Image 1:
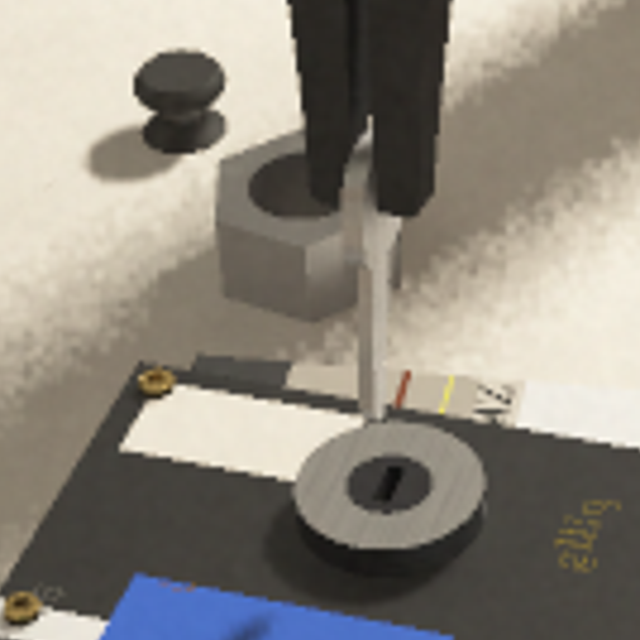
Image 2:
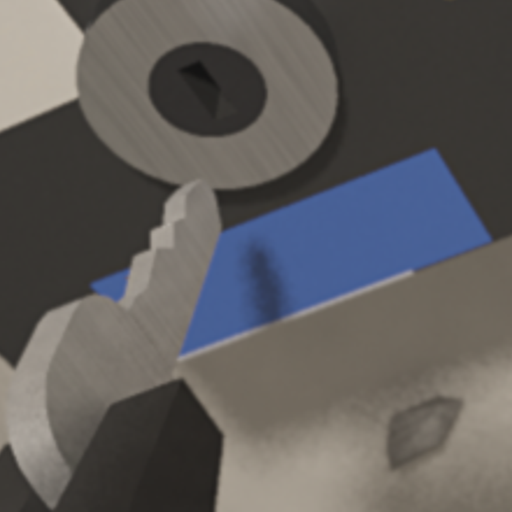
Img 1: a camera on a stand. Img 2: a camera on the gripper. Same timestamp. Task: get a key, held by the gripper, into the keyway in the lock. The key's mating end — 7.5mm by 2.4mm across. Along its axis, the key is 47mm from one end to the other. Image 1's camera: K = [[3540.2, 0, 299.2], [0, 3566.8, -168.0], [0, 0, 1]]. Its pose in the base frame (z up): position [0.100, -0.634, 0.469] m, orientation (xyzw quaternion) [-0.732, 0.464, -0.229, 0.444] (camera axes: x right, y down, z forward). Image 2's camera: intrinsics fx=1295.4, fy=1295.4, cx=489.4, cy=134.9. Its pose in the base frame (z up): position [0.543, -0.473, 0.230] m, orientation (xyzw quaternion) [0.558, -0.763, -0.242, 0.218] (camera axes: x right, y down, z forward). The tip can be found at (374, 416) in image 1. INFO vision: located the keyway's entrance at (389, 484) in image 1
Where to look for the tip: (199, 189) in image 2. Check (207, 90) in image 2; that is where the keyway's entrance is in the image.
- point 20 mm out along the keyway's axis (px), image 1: (380, 381)
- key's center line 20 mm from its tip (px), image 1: (374, 299)
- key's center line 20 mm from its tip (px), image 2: (156, 301)
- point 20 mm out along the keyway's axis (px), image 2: (186, 205)
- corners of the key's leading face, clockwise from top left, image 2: (183, 185), (203, 177), (214, 194), (194, 202)
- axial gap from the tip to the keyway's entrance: 14.9 mm
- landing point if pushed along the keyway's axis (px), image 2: (213, 106)
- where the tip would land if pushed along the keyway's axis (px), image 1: (381, 492)
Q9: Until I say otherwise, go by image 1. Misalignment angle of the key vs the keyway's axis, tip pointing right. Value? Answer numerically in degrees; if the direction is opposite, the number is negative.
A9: -4
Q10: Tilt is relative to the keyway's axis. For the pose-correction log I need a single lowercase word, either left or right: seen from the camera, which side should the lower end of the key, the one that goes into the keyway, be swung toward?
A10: right
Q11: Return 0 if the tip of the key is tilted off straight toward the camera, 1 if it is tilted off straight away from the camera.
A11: 0
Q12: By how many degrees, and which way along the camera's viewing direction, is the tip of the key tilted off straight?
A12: 9° toward the camera
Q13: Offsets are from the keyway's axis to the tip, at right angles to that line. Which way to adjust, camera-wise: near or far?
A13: Far.
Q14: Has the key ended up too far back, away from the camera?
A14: No
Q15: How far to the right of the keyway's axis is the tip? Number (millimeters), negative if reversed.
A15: -1.4
